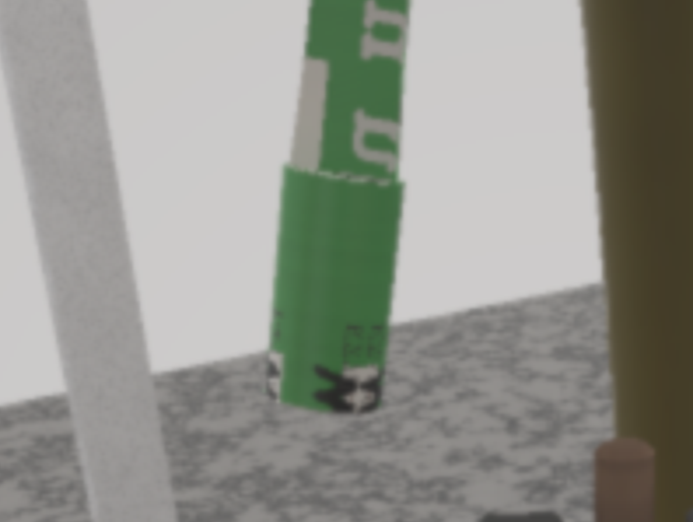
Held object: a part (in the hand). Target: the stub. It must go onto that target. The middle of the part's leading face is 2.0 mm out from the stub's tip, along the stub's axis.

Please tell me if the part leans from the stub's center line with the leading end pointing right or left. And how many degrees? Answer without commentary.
left, 10 degrees

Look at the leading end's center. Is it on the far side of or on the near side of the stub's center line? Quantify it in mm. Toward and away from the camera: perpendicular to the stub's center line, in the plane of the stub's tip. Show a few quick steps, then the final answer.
Leading end at (323, 400), stub at (623, 443)
Gap along the axis ≈ 2.0 mm
Pushed straight on, it lands at (325, 420)
Its miss has a component of 36.5 px to the far side
Scale that way ≈ 2.67 px/mm
Offset = 36.5 / 2.67 = 13.7 mm
Answer: far side, 13.7 mm

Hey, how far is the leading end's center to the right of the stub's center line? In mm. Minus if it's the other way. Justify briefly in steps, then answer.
Leading end at (323, 400), stub at (623, 443)
Gap along the axis ≈ 2.0 mm
Pushed straight on, it lands at (325, 420)
Its miss has a component of 296.2 px left
Scale that way ≈ 10.53 px/mm
Offset = 296.2 / 10.53 = 28.1 mm
Answer: -28.1

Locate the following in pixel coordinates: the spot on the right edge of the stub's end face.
(645, 442)

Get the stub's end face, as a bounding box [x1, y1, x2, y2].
[602, 437, 645, 449]
